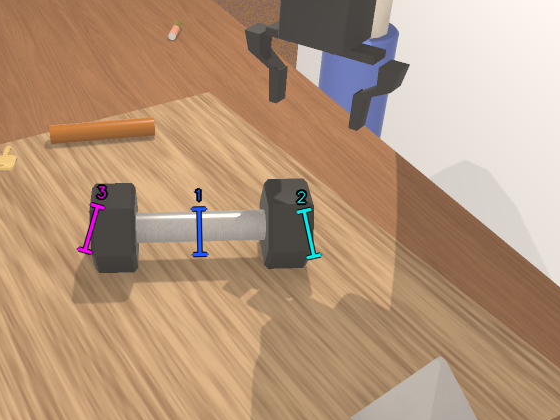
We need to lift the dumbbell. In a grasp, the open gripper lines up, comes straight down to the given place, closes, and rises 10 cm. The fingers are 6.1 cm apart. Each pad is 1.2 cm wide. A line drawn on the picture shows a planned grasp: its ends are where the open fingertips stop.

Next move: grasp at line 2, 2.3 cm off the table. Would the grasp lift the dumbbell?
No
